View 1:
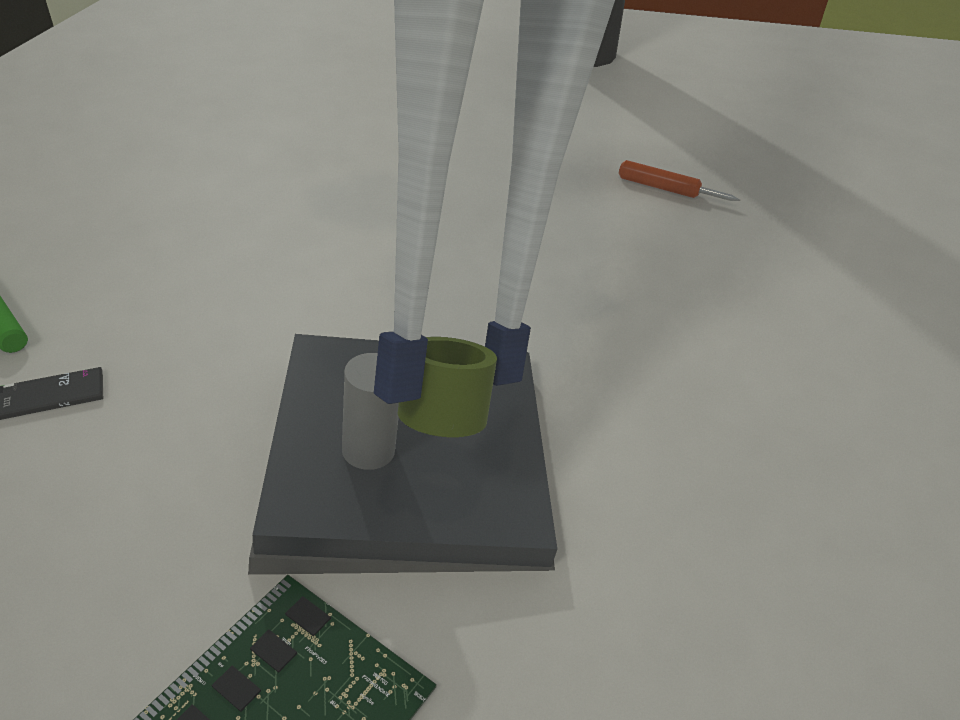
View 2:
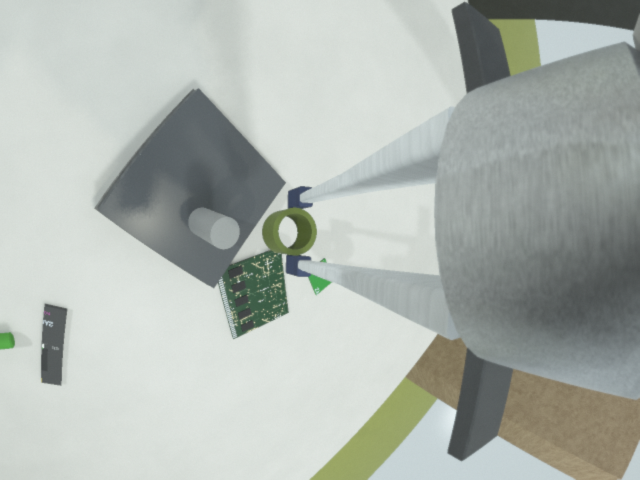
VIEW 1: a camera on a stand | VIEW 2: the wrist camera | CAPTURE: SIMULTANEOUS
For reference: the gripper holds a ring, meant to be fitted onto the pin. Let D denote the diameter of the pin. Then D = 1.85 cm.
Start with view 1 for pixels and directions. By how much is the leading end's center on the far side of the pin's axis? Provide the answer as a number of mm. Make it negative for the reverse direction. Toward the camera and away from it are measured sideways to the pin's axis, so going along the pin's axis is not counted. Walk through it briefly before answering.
View 1: leading end at [442, 417], pin at [374, 371]
View 2: leading end at [282, 232], pin at [225, 233]
Let g be the gap along the axis, d the offset away from view 1's camera, and s the offset to the right in view 1
s ≈ 22.0 mm
In view 1 it looks -11.9 mm out along the axis: 0.74 g + 0.67 d - 0.04 s = -11.9
In view 2 it looks 30.4 mm out along the axis: 0.49 g - 0.85 d + 0.2 s = 30.4
Solving: g = 8.4 mm, d = -25.7 mm
Answer: -25.7
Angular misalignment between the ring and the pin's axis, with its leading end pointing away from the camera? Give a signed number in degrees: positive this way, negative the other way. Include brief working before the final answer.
Leading end at [442, 417]
20 mm back along its center line: [451, 352]
If it were straight, that would be at [450, 366]
The difference has a component of 17.2 px further from the camera
At about 2.38 px/mm, that's 17.2 / 2.38 = 7.2 mm
Its back end leans asin(7.2 / 20) = 21° that way, so its leading end points nearer to the camera
Answer: -21
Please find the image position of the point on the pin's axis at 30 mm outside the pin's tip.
[379, 296]
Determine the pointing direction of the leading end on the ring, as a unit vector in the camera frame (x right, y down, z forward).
[-0.14, 0.93, 0.33]
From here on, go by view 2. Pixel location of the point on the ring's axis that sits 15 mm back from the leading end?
[291, 231]
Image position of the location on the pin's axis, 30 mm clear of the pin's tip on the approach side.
[252, 246]
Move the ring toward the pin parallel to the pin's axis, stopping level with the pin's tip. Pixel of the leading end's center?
[274, 229]
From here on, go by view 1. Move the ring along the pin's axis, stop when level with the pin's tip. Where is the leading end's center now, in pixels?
[439, 437]
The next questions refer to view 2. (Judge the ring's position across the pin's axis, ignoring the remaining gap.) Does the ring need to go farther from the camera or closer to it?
Closer to the camera, by 31.1 mm.
